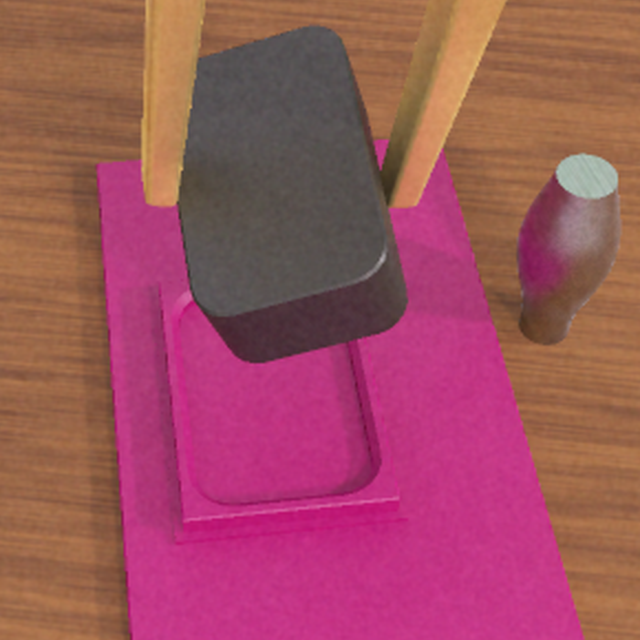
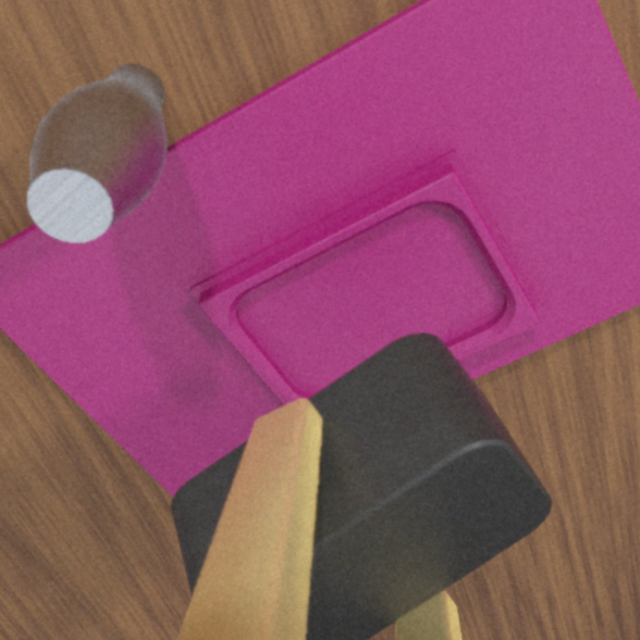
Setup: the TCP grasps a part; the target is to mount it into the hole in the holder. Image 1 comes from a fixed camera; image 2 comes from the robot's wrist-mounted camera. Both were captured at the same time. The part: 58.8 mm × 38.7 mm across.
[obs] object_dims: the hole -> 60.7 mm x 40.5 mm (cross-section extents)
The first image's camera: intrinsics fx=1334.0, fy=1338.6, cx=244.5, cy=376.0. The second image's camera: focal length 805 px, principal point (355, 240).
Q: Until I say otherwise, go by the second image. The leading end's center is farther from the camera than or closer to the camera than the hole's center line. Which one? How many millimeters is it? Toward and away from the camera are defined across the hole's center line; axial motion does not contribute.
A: 1.6 mm closer

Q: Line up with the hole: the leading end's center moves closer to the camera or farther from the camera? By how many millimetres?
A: 1.6 mm farther

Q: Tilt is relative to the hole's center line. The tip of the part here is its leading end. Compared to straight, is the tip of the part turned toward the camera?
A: Yes

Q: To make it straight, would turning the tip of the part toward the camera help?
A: No

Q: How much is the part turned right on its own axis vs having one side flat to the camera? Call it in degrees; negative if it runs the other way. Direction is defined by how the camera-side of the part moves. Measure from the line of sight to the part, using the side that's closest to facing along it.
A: -15

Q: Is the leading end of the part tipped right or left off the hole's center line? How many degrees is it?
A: 19 degrees left

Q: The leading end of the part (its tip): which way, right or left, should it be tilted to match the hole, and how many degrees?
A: Right, 19°

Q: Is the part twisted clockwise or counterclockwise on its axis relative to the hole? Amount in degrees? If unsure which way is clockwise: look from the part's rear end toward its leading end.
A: 0 degrees

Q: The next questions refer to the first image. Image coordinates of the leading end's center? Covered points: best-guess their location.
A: (298, 224)

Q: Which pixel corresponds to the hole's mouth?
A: (272, 383)

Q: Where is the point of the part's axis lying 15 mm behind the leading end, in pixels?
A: (281, 190)

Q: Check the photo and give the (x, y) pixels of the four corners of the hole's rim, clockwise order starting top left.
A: (175, 292), (337, 277), (379, 484), (199, 503)

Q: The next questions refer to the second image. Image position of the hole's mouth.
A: (372, 314)

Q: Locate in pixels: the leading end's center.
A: (337, 452)

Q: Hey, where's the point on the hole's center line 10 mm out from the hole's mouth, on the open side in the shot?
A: (374, 340)

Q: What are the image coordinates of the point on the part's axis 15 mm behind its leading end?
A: (366, 518)

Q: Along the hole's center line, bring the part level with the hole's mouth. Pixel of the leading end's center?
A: (334, 311)

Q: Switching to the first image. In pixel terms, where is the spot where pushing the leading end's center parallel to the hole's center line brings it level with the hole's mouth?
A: (291, 356)

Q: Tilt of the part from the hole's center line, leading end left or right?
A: Right

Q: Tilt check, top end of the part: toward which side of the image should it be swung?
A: Right

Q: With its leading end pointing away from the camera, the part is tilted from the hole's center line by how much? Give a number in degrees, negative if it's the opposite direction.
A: 15

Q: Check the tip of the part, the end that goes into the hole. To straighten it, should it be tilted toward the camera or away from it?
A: Toward the camera
